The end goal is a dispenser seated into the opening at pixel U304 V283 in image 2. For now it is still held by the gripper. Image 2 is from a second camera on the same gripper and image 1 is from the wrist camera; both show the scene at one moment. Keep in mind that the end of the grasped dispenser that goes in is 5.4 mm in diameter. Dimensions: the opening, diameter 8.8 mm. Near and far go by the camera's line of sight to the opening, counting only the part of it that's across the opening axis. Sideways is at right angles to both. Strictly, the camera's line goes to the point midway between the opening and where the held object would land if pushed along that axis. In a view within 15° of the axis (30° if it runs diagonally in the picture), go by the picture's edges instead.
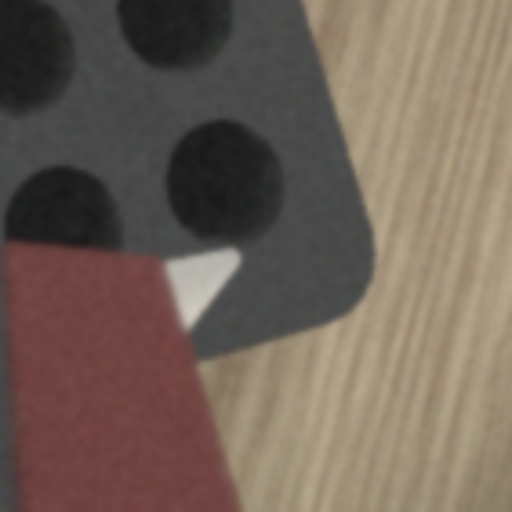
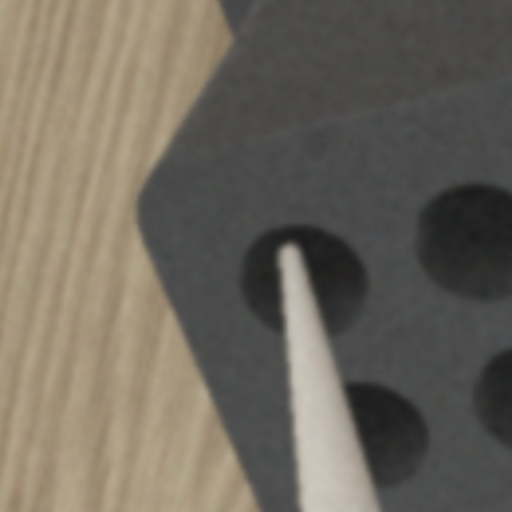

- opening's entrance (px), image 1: (225, 184)
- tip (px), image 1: (232, 257)
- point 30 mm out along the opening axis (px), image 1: (310, 238)
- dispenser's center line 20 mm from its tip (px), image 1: (186, 286)
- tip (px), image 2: (290, 254)
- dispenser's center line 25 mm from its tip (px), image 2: (333, 478)
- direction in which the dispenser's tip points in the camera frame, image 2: [-0.25, -0.47, 0.85]
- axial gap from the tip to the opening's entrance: 0.41 cm
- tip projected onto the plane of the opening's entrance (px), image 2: (304, 224)
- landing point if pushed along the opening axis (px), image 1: (222, 249)
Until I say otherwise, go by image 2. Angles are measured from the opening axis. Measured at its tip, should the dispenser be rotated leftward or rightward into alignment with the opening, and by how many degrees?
Rightward, 17°
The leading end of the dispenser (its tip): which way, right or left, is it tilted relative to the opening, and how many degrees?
Left, 17°
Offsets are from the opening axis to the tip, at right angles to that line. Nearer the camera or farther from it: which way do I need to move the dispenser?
Farther from it.
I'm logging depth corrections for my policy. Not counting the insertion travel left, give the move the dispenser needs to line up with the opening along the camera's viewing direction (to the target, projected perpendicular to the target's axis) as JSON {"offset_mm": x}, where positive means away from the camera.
{"offset_mm": 4.1}
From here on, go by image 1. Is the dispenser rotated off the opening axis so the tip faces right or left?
right
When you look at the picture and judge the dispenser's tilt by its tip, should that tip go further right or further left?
The tip should go further left.
